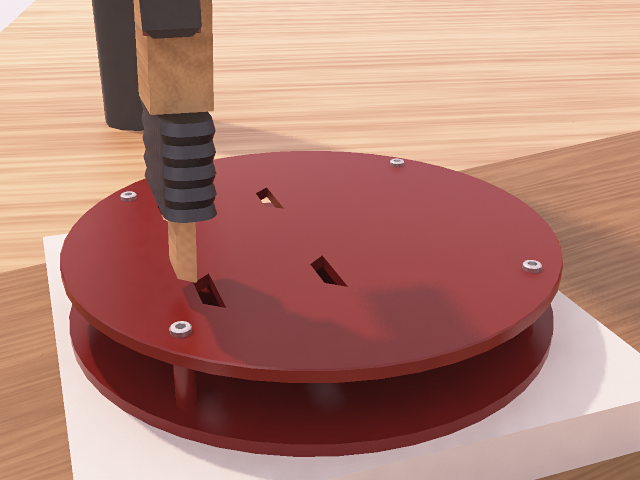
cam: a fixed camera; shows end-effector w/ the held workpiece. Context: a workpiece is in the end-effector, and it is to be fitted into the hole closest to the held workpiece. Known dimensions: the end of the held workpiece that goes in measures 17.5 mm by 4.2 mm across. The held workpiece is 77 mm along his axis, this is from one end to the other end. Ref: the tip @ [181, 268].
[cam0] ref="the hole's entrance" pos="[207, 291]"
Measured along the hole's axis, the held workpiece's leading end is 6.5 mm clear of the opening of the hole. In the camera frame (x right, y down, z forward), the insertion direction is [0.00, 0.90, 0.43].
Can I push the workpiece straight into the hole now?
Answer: No. Swing the workpiece's top 2 degrees to the left, pivoting on its tip. Shift the workpiece 6.0 mm to the right and 1.1 mm nearer to the camera. Then slide it straight in.
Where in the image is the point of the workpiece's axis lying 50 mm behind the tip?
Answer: [174, 69]
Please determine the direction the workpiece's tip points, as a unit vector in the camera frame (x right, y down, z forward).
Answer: [-0.04, 0.91, 0.42]
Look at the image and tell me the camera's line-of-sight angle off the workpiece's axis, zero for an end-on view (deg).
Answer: 63 degrees
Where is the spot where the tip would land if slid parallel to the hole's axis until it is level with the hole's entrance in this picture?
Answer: [183, 291]
